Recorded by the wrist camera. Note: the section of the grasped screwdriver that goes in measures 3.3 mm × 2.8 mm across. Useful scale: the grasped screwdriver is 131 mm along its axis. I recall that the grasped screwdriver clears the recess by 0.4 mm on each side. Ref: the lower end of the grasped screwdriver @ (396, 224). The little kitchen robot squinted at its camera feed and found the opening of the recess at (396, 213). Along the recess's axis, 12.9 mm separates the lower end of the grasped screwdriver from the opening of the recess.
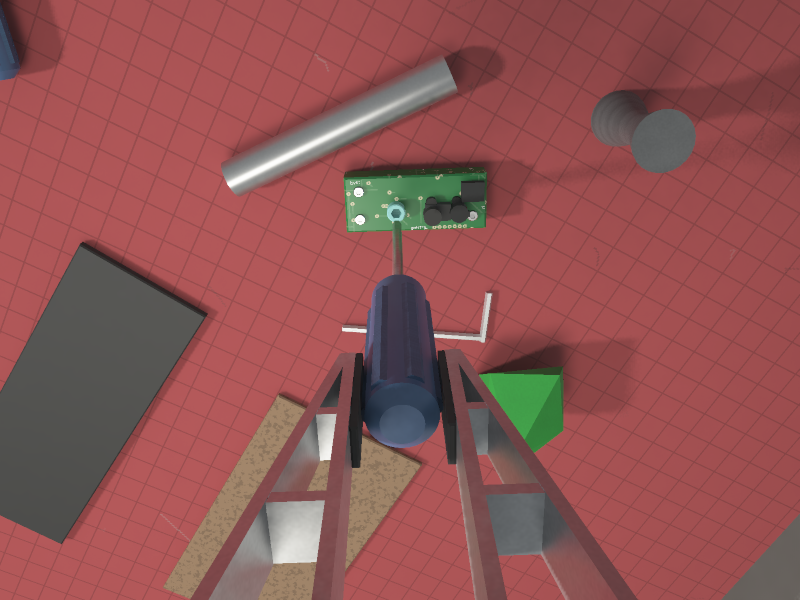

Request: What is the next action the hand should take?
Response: It's lined up and straight, so guide it straight in.
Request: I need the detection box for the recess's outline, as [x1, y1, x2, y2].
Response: [391, 208, 401, 218]
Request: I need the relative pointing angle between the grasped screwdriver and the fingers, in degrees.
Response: 0°
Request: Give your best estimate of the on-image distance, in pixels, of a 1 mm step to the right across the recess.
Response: 2.6
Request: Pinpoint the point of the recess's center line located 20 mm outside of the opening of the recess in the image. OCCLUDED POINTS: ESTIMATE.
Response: (396, 229)
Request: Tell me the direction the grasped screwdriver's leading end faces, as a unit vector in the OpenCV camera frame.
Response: [-0.01, -0.38, 0.93]
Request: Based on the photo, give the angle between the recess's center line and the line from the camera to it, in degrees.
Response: 16°
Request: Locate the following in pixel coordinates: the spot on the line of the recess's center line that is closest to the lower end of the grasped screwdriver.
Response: (396, 223)
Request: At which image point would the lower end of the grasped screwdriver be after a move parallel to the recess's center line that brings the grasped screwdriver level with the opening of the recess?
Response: (396, 214)
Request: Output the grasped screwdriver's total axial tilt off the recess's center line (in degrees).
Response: 0°
